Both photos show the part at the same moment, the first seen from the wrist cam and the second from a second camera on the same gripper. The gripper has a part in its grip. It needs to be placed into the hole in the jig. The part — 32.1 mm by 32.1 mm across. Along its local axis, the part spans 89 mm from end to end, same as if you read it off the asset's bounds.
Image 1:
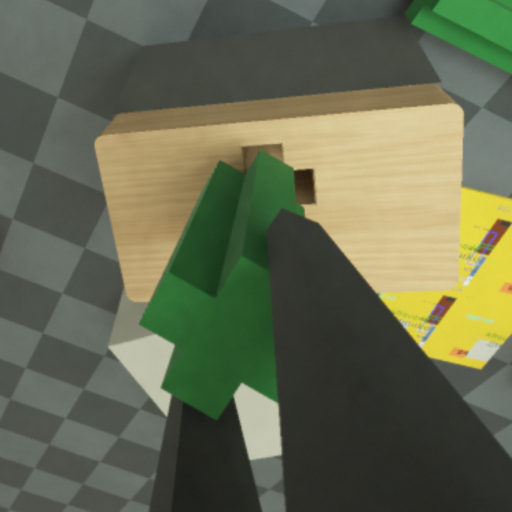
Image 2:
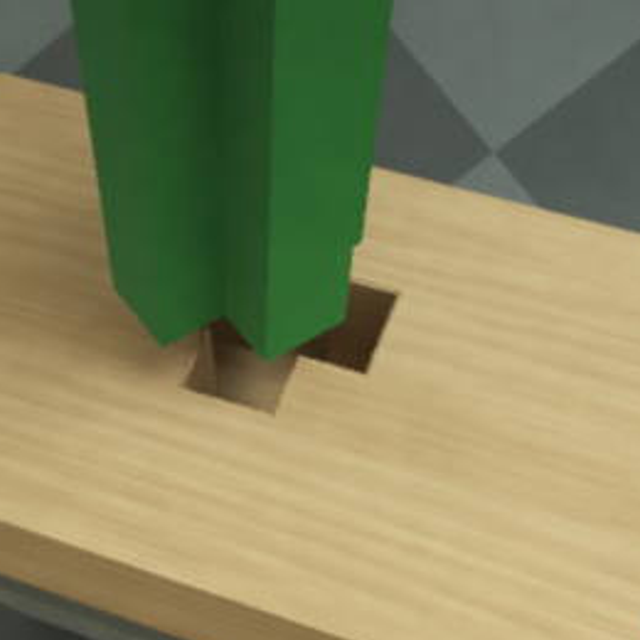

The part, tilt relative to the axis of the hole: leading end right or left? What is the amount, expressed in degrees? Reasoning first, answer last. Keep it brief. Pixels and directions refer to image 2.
Leading end at (238, 265)
30 mm back along its center line: (236, 43)
If it were straight, that would be at (220, 73)
The difference has a component of 18.1 px right
At about 9.3 px/mm, that's 18.1 / 9.3 = 1.9 mm
Its back end leans asin(1.9 / 30) = 4° that way, so its leading end points left
Answer: Left, 4°
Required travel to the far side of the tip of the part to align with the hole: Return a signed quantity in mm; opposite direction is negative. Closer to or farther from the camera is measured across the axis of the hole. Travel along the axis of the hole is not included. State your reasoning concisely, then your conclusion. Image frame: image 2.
Image 2: leading end at (238, 265), hole at (270, 300)
Image 1: leading end at (252, 198), hole at (265, 190)
Let g be the gap along the axis, d the offset away from image 2's camera, and s the offset to the right in image 2
s ≈ -4.0 mm
In image 2 it looks 4.6 mm out along the axis: 0.6 g + 0.8 d + 0.02 s = 4.6
In image 1 it looks 2.9 mm out along the axis: 0.42 g - 0.77 d - 0.48 s = 2.9
Solving: g = 5.5 mm, d = 1.7 mm
Answer: -1.7
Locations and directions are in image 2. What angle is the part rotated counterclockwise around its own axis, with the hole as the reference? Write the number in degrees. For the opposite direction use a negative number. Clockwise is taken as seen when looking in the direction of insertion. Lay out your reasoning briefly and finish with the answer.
Across its leading end, its midline runs from (137, 317) to (335, 215)
Matched to the hole, that would run from (192, 352) to (280, 184)
So it's rolled about 35° clockwise
Answer: -35
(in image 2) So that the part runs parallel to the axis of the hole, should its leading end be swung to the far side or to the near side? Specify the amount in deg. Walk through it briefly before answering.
If it were straight, the part would be seen about 39° from end-on
It's seen about 47° from end-on
Its back end leans 47 - 39 = 8° to the far side, so its leading end points to the near side
Answer: Far side, 8°
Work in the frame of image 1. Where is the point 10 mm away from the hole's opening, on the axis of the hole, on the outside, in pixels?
(265, 203)
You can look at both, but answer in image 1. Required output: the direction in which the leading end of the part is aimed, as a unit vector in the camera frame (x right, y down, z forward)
[0.15, -0.23, 0.96]
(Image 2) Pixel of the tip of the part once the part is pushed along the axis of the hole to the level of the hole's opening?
(240, 292)
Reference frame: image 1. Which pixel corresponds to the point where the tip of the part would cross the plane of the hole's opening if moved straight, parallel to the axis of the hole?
(253, 191)
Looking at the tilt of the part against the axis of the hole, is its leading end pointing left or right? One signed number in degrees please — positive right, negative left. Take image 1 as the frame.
1
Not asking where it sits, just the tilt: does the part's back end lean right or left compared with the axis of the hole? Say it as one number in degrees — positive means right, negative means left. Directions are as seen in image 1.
-1
